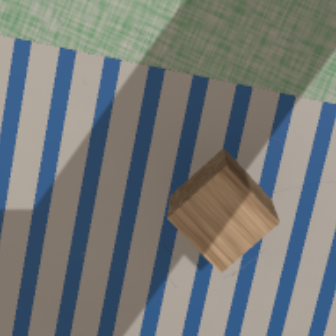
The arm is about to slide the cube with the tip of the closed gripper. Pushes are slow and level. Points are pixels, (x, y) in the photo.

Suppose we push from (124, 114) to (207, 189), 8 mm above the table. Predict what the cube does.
It slides along with almost no turn.
